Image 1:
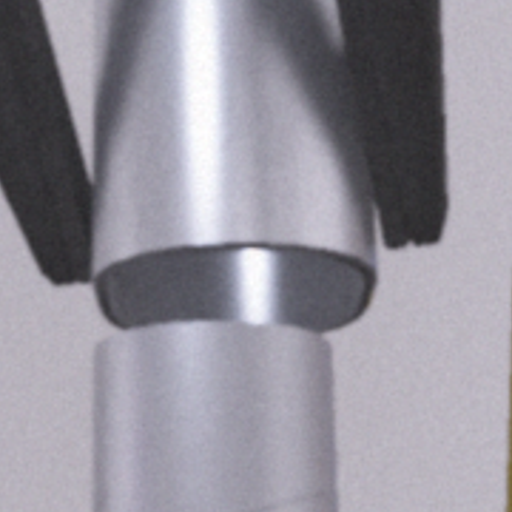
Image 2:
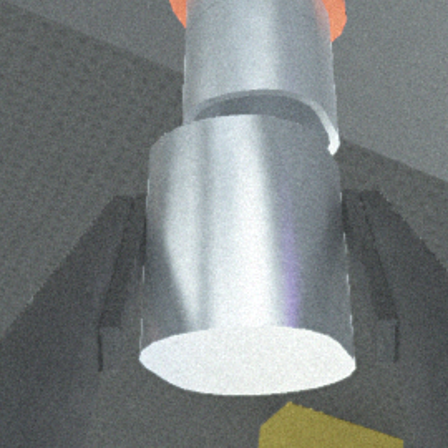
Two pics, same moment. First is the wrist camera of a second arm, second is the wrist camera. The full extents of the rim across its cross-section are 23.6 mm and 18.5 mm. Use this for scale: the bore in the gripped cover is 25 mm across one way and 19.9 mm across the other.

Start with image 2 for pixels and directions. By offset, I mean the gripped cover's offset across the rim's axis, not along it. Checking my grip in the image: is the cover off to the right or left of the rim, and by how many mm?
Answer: Left, 2.1 mm
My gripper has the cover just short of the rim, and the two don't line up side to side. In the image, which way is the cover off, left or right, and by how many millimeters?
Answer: Left, 2.1 mm
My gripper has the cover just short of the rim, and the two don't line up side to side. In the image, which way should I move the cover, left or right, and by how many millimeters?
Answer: Right, 2.1 mm
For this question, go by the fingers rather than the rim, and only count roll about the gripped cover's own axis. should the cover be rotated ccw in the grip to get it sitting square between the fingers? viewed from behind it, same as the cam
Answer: no
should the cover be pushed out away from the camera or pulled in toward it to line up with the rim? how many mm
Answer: pushed out away from the camera, 0.7 mm
